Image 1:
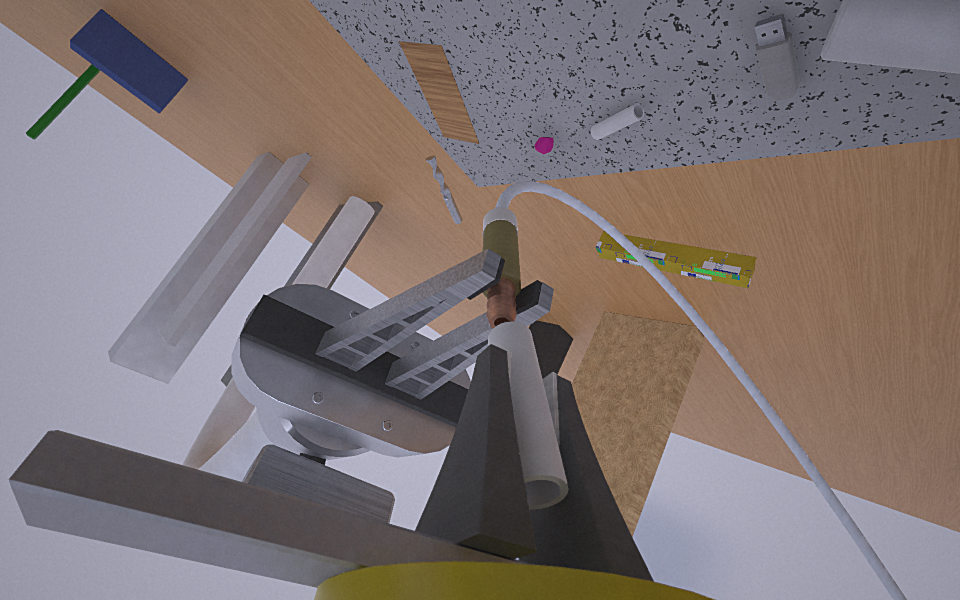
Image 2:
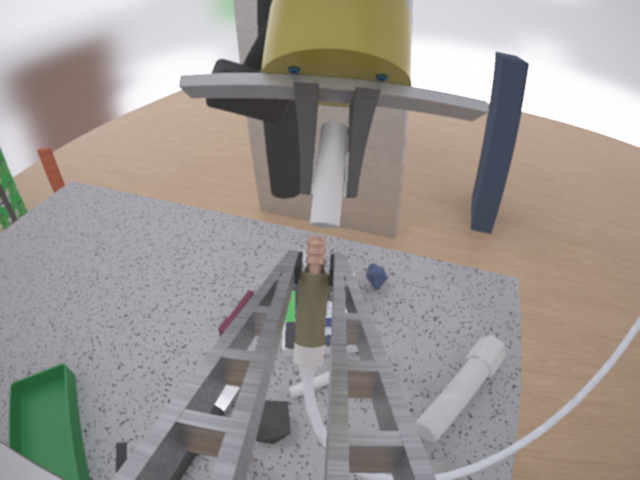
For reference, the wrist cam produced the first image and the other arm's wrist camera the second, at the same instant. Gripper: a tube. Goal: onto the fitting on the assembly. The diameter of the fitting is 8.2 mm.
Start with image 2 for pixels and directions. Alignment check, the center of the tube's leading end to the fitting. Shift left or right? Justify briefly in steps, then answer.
Leading end at [324, 225], fitting at [317, 236]
Gap along the axis ≈ 4.2 mm
Pushed straight on, it lands at [323, 236]
Its miss has a component of 6.3 px right
Scale that way ≈ 2.59 px/mm
Offset = 6.3 / 2.59 = 2.4 mm
=> Left
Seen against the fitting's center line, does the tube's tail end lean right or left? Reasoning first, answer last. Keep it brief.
Leading end at [324, 225]
30 mm back along its center line: [332, 154]
If it were straight, that would be at [329, 151]
The difference has a component of 2.6 px right
At about 2.48 px/mm, that's 2.6 / 2.48 = 1.0 mm
Its tail end leans asin(1.0 / 30) = 2° that way, so its leading end points left
=> Right
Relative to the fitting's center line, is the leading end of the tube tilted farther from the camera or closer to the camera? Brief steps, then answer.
Leading end at [324, 225]
30 mm back along its center line: [332, 154]
If it were straight, that would be at [329, 151]
The difference has a component of 2.3 px farther from the camera
At about 0.7 px/mm, that's 2.3 / 0.7 = 3.3 mm
Its tail end leans asin(3.3 / 30) = 6° that way, so its leading end points closer to the camera
=> Closer
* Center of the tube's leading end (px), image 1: [509, 338]
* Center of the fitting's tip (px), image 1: [501, 322]
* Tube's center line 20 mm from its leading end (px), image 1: [520, 398]
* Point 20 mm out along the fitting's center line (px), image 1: [502, 383]
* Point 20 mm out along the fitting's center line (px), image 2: [321, 185]
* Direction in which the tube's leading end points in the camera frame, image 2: [-0.11, 0.99, -0.13]
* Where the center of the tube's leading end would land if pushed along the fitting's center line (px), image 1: [509, 326]
